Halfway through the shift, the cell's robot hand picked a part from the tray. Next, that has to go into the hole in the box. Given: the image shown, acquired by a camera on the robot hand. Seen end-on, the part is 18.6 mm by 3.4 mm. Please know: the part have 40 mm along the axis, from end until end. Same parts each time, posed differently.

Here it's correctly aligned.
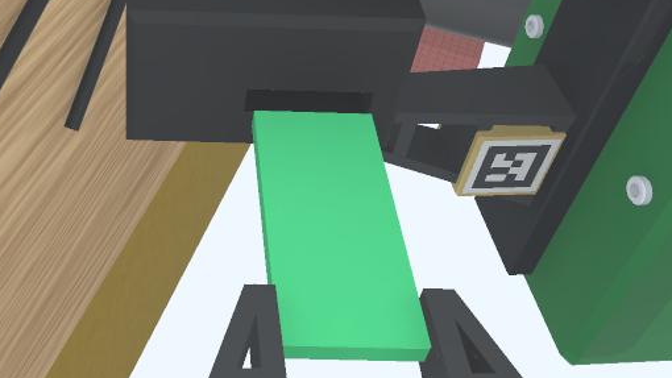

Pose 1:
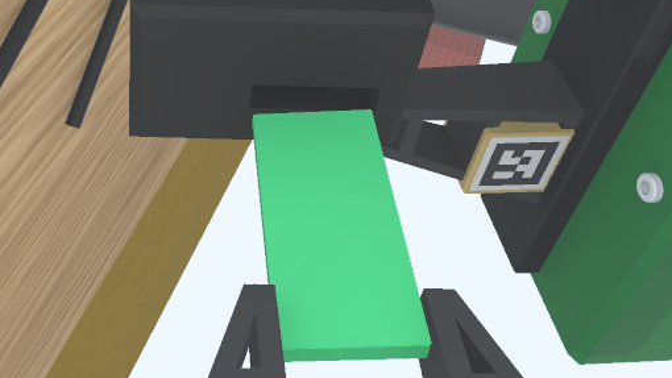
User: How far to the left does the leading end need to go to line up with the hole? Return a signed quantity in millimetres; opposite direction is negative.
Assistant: -1

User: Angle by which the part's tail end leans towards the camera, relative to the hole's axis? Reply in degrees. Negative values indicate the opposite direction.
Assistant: 0

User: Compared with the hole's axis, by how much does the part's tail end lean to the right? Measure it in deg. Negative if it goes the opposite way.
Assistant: 0

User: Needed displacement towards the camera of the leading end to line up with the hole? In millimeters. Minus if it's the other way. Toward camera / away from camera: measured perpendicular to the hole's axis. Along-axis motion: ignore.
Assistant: 2
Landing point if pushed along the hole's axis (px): (309, 107)

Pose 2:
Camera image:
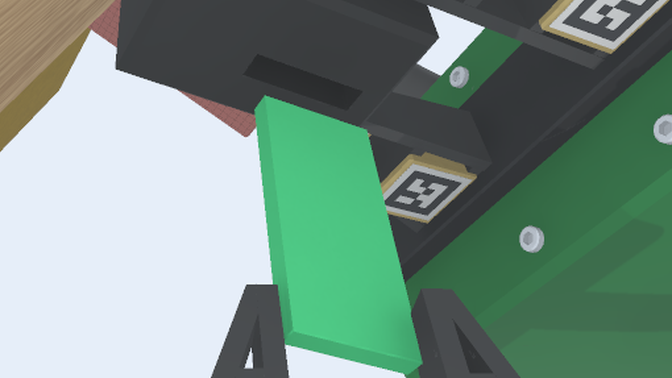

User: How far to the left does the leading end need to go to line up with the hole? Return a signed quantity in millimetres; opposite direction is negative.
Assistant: 0

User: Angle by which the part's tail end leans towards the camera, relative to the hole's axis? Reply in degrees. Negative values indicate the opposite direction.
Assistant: 1

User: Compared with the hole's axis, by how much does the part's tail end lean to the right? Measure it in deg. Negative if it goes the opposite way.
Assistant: 0

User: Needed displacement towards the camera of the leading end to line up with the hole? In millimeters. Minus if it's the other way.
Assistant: -1
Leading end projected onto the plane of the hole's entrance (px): (304, 80)

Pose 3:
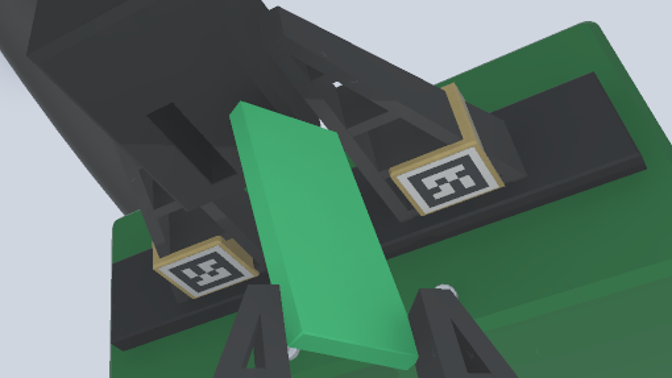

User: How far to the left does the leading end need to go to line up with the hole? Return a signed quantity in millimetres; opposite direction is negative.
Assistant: 15

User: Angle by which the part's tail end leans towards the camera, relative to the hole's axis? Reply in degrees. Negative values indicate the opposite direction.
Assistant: 1

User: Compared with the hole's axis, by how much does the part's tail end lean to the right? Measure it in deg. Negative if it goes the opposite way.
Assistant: 7

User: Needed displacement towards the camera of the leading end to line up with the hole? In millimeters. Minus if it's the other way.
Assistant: -5
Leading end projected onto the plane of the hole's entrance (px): (283, 118)

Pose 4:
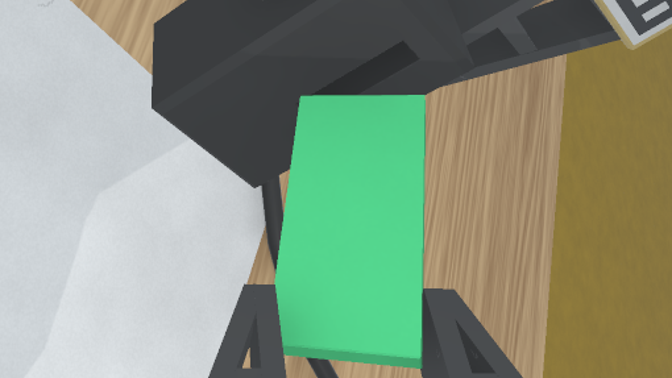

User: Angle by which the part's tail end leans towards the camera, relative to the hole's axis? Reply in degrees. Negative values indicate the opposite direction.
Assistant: -4

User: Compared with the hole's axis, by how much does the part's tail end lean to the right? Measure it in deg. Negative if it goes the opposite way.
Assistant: -14

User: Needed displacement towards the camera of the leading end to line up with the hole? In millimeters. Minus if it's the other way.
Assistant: -2
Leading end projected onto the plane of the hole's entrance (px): (355, 73)

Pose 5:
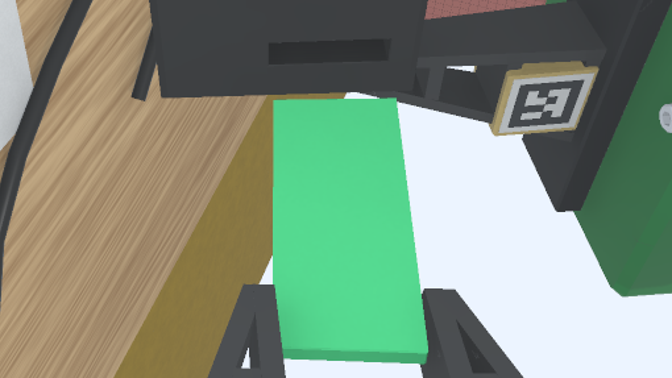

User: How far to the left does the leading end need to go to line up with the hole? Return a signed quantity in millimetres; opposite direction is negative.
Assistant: 0

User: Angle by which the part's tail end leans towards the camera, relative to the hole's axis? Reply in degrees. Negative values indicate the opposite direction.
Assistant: -3

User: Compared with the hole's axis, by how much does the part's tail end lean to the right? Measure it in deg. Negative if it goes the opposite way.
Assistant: -4

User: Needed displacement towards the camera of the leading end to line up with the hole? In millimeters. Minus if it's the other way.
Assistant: -2
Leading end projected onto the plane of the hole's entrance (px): (324, 45)

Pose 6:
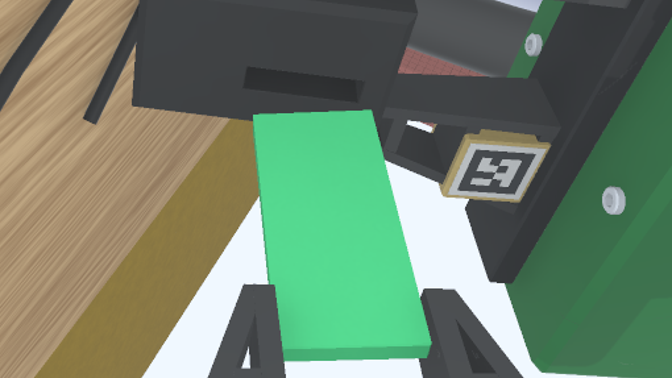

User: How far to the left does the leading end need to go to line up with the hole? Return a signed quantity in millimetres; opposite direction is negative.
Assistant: 1

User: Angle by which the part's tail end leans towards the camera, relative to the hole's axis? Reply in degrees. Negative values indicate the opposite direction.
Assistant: -3

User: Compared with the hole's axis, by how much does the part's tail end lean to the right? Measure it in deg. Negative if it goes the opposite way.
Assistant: 5

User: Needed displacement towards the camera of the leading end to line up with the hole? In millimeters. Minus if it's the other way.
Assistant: -4
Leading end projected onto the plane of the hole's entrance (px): (308, 69)

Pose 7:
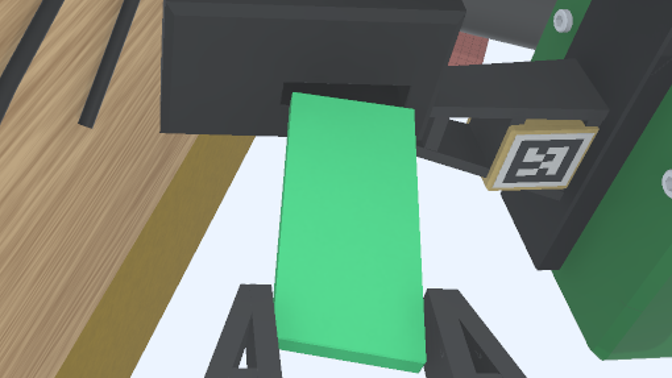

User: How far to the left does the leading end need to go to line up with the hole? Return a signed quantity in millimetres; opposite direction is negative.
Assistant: 1

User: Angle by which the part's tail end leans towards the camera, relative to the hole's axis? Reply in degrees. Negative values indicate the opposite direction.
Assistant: -3

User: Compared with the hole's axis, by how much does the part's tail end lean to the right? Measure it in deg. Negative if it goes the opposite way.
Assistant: -11

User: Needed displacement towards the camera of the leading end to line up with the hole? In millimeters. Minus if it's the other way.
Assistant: -2
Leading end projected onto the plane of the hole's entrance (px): (346, 86)
